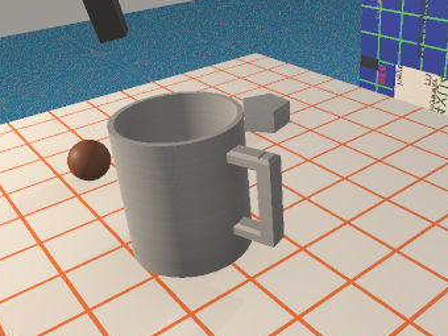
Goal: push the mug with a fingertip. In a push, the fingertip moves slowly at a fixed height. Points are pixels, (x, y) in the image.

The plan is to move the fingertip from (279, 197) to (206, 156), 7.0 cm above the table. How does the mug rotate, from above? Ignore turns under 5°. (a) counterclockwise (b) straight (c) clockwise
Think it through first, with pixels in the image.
In the image, it goes mostly left.
The center of mass is at (194, 191). Projected to the push's height, it's at (188, 145).
The push's line passes through the center of mass.
Pushing left, through the center of mass, slides it with almost no turn.
Answer: b
